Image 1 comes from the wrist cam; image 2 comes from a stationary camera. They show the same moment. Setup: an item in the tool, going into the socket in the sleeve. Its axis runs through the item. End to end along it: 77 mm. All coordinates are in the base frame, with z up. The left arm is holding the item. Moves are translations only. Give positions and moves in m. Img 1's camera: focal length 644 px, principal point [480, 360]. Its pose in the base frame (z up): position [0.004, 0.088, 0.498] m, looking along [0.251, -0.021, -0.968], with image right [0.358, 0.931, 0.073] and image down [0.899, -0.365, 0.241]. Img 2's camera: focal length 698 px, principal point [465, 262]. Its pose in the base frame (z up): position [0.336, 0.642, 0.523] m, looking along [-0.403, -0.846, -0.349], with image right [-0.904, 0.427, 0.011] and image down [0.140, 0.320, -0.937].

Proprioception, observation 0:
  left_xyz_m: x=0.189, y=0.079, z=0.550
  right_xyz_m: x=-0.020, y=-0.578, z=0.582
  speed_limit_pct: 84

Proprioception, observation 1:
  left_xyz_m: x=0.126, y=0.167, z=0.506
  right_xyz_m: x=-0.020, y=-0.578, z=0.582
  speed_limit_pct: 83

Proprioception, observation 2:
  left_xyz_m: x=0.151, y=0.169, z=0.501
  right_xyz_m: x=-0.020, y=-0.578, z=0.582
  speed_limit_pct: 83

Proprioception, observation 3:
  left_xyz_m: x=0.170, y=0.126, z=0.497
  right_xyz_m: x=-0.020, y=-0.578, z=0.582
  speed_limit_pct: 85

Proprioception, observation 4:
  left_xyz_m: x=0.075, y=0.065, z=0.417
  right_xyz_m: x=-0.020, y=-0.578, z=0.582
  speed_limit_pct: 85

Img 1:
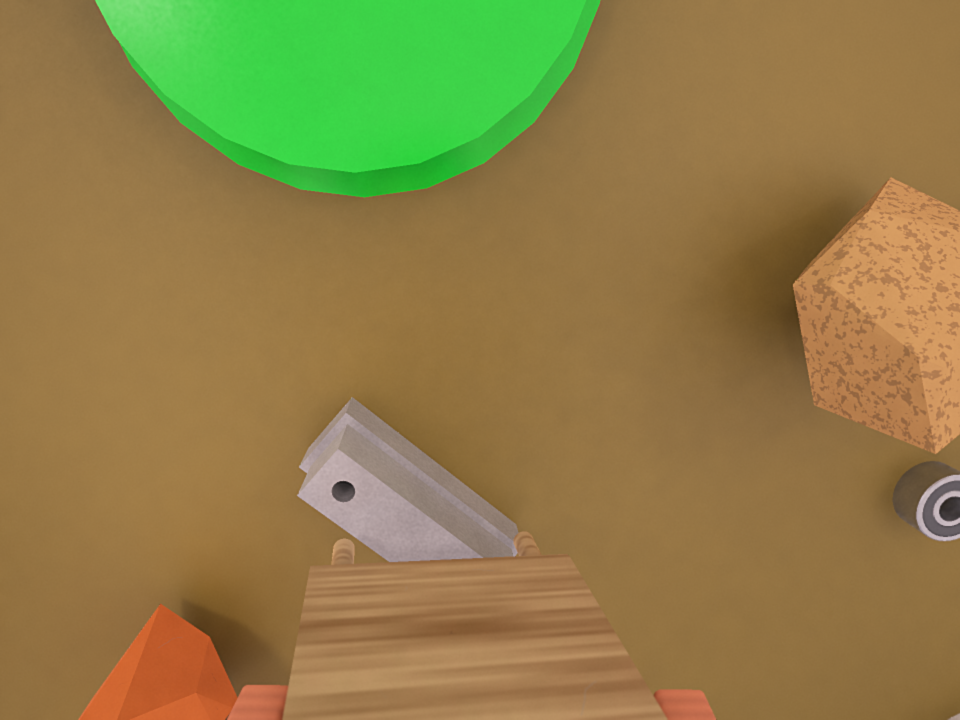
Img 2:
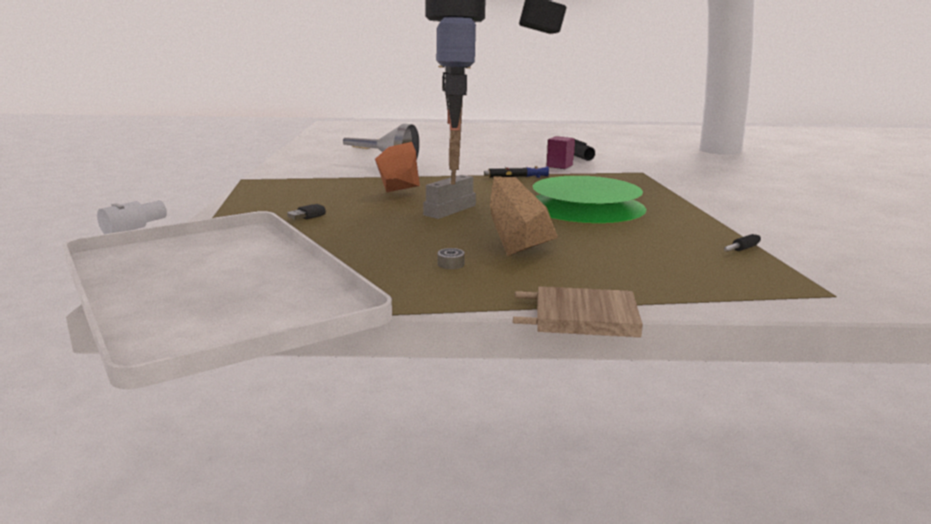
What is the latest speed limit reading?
85%

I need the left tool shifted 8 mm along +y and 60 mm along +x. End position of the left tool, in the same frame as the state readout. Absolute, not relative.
x=0.135, y=0.073, z=0.417

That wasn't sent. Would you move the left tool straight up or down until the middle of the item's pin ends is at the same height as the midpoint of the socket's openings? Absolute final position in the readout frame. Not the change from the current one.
x=0.075, y=0.065, z=0.412

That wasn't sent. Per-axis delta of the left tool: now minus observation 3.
x=-0.095, y=-0.061, z=-0.080
